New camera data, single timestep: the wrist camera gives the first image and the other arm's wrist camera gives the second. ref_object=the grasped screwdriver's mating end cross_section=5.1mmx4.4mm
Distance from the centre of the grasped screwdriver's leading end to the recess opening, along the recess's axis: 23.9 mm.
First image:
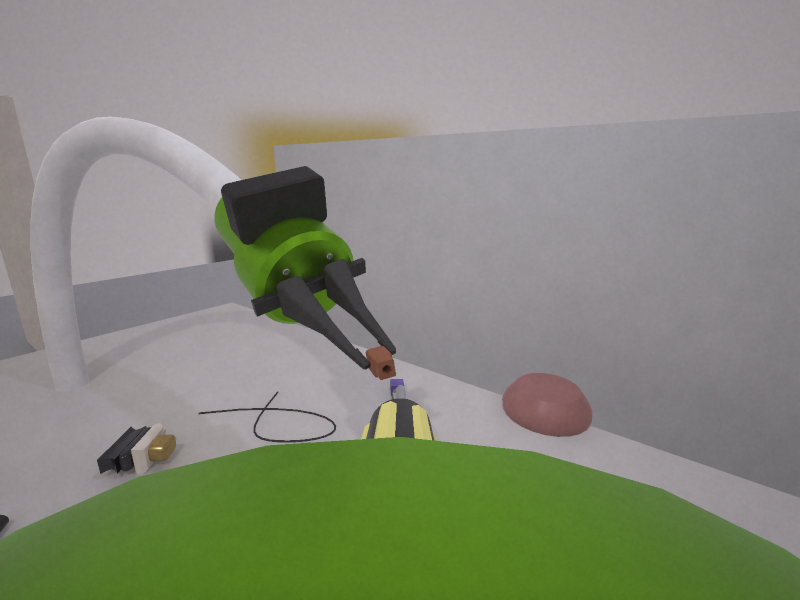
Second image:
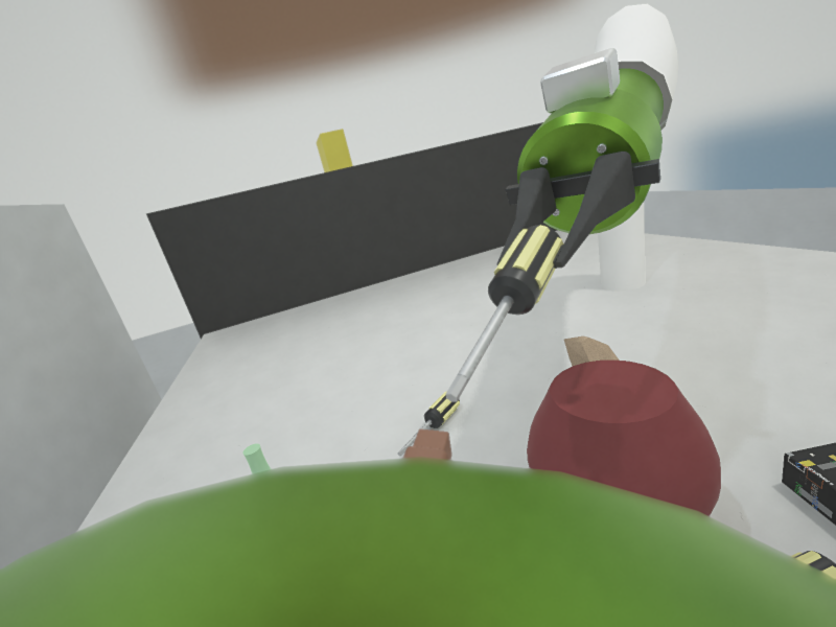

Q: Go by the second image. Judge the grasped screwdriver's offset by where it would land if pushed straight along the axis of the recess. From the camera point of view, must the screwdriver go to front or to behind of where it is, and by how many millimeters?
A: To front, 2.4 mm
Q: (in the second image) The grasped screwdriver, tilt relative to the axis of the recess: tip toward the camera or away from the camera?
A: Away
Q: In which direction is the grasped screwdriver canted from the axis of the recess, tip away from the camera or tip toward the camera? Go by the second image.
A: Away
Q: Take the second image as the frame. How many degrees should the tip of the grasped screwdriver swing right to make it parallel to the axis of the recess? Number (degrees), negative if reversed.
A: 12
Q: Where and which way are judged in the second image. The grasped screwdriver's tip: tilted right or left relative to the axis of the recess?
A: Left
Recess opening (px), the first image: (386, 369)
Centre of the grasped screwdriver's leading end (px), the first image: (400, 389)
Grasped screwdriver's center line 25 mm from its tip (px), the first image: (400, 402)
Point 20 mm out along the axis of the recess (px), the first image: (397, 382)
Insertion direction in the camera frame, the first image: [-0.31, -0.16, 0.94]
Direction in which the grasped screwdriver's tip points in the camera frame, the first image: [0.01, -0.01, 1.00]
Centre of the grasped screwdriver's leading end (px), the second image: (450, 398)
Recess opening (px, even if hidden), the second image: (435, 442)
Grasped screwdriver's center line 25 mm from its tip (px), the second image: (478, 351)
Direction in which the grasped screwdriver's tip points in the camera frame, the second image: [-0.49, 0.64, -0.59]
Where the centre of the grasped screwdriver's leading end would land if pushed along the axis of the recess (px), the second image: (436, 448)
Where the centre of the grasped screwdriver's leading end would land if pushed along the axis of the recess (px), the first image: (387, 373)
